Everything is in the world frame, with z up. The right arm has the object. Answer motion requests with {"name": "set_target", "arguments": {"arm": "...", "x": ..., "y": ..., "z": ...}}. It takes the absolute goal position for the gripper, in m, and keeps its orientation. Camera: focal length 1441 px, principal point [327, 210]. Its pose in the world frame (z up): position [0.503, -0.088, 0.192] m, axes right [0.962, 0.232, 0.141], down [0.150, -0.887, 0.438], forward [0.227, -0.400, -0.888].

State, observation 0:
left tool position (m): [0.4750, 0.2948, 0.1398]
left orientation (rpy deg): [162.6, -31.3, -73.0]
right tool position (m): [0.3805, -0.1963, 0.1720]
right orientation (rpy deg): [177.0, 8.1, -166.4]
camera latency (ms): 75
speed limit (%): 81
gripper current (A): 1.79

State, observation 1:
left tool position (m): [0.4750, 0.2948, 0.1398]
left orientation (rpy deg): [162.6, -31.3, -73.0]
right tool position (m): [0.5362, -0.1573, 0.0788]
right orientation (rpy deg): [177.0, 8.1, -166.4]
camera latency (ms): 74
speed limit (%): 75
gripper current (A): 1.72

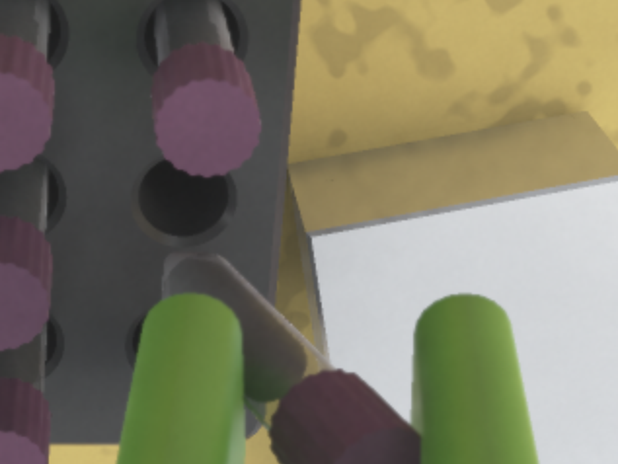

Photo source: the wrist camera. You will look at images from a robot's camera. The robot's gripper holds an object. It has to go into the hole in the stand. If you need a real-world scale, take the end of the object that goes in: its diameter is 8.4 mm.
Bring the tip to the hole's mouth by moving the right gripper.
{"name": "set_target", "arguments": {"arm": "right", "x": 0.5384, "y": -0.1578, "z": 0.0613}}

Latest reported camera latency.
74 ms
